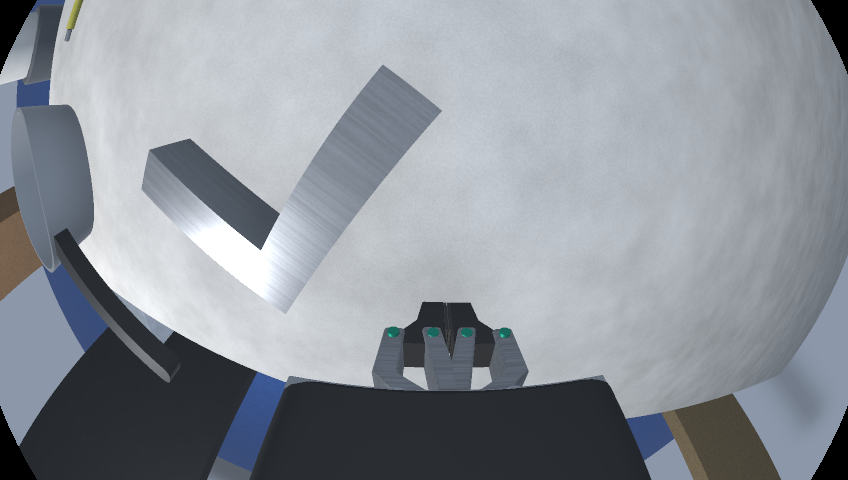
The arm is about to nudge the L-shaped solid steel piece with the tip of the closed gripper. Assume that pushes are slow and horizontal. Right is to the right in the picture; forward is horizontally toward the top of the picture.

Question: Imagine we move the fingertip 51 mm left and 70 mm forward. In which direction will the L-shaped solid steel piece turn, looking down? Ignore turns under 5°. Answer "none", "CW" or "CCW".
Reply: CCW

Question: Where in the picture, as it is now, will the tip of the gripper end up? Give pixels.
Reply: (314, 162)
